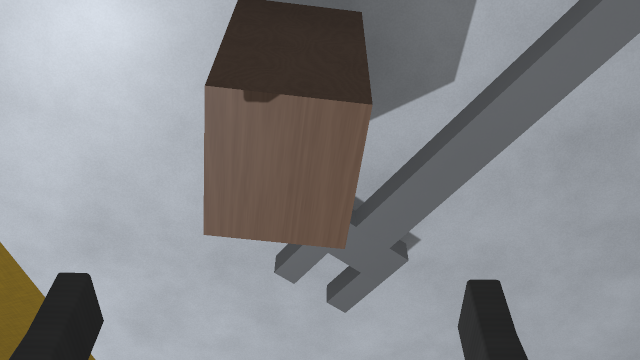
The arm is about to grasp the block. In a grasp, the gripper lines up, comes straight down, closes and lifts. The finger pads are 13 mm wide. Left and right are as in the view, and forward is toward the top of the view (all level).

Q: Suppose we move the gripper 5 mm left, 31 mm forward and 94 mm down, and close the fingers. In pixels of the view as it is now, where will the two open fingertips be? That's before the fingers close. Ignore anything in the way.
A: [155, 16] and [408, 19]

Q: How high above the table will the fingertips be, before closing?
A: 43 mm

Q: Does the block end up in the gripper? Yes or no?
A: No
